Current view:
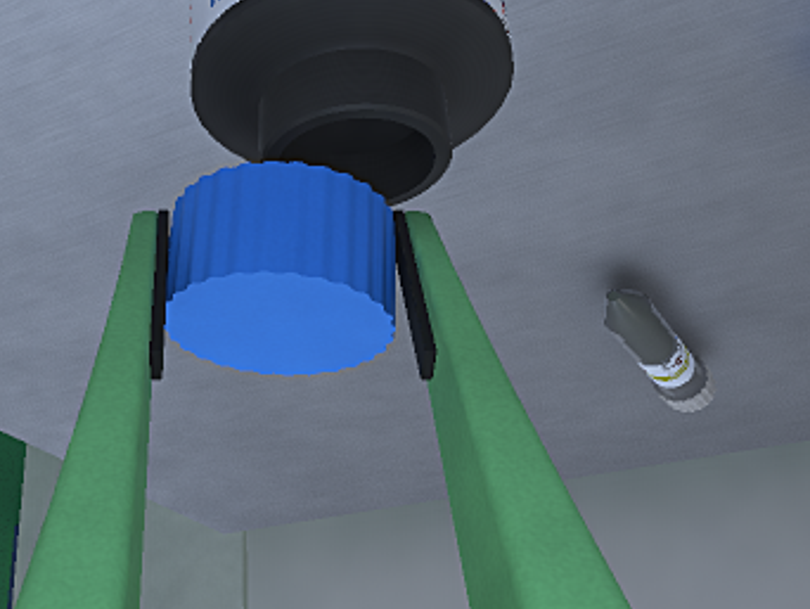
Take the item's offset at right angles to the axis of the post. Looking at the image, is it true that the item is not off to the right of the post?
Yes
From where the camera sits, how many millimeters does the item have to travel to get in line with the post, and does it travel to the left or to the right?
13.5 mm, to the right
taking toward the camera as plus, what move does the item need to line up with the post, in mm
+5.5 mm
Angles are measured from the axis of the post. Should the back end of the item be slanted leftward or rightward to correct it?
It should be slanted rightward.
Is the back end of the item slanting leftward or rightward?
It slants leftward.
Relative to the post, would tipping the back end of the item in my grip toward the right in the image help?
Yes
